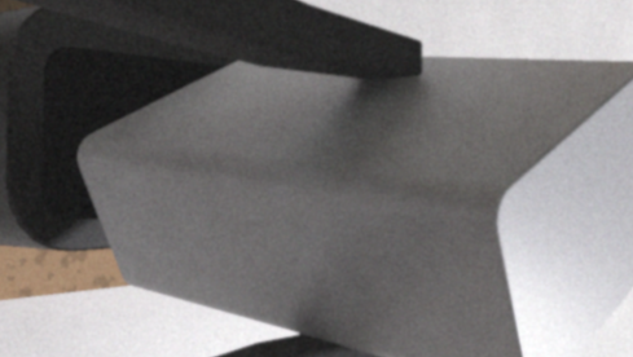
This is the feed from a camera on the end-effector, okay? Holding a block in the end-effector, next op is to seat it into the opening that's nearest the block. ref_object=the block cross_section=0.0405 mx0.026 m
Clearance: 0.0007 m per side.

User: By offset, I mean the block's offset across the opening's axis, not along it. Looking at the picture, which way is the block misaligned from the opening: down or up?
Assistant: Down

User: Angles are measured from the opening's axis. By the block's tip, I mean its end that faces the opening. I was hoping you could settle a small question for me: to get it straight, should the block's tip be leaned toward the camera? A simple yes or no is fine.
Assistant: Yes

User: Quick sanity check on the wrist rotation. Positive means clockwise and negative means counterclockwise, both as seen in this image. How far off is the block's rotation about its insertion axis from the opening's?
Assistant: -27°

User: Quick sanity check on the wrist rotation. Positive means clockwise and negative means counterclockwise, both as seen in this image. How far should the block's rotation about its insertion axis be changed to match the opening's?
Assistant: 27°

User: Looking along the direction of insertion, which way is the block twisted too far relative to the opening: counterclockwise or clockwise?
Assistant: counterclockwise

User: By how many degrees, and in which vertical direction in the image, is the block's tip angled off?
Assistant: 5° up

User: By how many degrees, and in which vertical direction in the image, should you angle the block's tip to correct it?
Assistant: 5° down

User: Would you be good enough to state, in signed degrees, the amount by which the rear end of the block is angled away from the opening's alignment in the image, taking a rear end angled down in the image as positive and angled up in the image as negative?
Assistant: +5°

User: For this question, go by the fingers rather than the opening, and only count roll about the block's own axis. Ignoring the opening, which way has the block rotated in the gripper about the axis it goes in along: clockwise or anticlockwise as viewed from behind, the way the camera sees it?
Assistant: anticlockwise

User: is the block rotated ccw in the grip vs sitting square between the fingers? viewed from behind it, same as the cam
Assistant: yes
